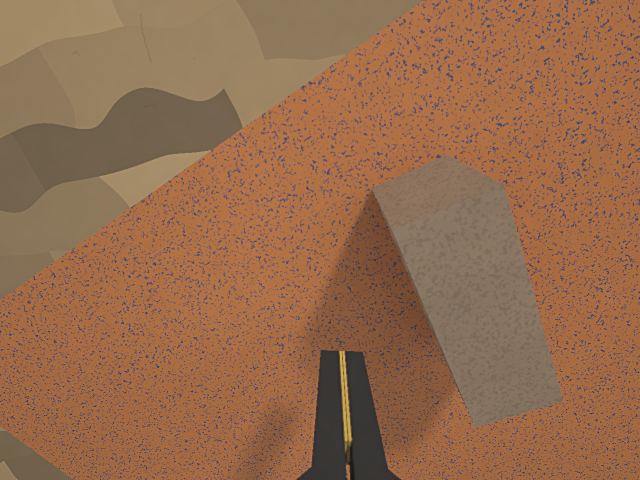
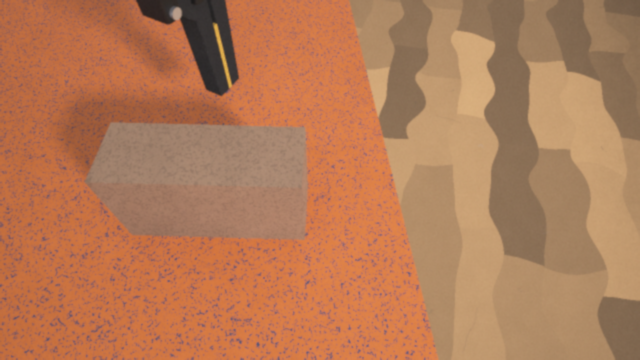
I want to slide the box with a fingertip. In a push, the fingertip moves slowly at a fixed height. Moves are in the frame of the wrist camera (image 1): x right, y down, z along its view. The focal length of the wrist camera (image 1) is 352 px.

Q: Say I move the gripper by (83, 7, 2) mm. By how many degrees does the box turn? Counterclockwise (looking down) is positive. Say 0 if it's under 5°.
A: 39

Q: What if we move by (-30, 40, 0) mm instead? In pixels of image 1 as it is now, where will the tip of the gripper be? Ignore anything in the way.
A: (260, 468)

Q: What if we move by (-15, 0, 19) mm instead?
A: (302, 346)

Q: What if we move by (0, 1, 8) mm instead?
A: (339, 356)

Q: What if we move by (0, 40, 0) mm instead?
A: (341, 470)
